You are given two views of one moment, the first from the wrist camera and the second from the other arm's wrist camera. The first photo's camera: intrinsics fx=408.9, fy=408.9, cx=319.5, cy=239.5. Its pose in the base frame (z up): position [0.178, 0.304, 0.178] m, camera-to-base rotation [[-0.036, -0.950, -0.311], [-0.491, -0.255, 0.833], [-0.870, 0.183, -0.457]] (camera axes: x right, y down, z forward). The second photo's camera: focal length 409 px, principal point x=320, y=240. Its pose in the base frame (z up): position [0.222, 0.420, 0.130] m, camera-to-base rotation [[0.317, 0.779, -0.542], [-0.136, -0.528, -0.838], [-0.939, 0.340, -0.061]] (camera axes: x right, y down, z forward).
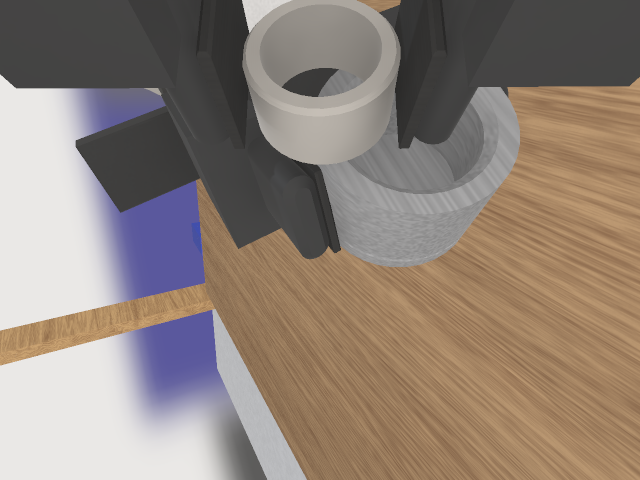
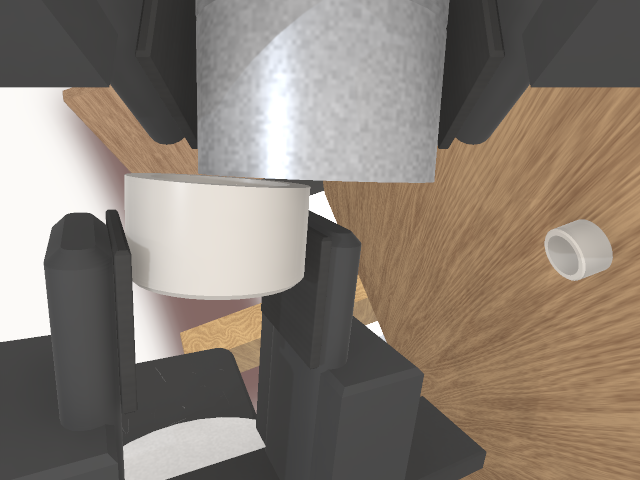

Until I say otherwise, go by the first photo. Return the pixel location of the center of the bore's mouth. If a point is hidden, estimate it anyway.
x=414, y=122
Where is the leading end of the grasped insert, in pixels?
x=323, y=107
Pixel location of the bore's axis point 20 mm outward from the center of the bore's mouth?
x=442, y=31
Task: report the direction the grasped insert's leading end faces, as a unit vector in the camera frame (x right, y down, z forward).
[0.04, 0.37, 0.93]
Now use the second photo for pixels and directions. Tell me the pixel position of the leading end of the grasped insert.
x=222, y=179
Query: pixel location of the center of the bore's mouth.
x=316, y=177
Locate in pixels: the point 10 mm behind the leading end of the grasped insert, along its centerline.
x=220, y=246
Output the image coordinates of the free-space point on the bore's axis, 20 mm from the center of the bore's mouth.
x=312, y=288
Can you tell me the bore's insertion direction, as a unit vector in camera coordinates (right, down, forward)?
[0.04, -0.98, -0.17]
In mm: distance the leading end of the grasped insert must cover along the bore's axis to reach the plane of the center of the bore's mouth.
0.7 mm
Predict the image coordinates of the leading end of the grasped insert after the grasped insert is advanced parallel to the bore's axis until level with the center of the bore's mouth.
x=222, y=175
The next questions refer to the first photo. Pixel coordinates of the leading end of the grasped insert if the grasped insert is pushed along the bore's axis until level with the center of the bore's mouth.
x=323, y=109
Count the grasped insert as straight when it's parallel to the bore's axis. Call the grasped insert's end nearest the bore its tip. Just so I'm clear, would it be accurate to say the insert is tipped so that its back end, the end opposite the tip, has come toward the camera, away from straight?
Yes
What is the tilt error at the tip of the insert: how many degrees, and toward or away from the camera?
2° away from the camera
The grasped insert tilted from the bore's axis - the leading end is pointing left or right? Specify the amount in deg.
2° right
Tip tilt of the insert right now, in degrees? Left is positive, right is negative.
-2°
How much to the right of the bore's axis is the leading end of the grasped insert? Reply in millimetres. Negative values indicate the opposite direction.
-17.7
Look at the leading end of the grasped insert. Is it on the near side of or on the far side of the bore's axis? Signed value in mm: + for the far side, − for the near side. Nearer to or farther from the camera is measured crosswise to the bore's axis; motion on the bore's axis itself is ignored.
0.3
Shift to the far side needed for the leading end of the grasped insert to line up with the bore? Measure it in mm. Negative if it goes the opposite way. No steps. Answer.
-0.3
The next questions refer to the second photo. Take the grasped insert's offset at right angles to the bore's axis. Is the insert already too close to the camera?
Yes
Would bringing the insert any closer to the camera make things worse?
Yes
